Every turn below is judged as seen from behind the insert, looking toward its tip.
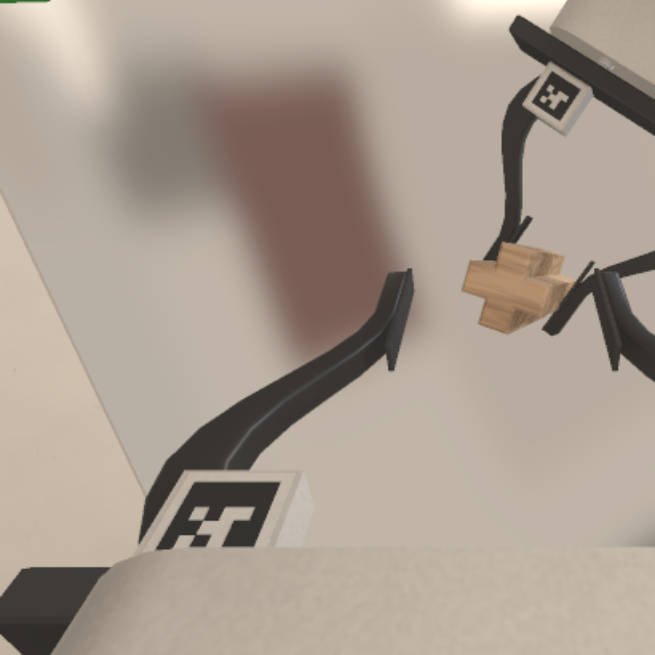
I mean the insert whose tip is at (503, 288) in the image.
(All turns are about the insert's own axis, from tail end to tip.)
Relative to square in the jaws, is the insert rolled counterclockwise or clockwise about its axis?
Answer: clockwise

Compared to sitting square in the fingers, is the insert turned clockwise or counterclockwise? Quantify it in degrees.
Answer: 18.2° clockwise
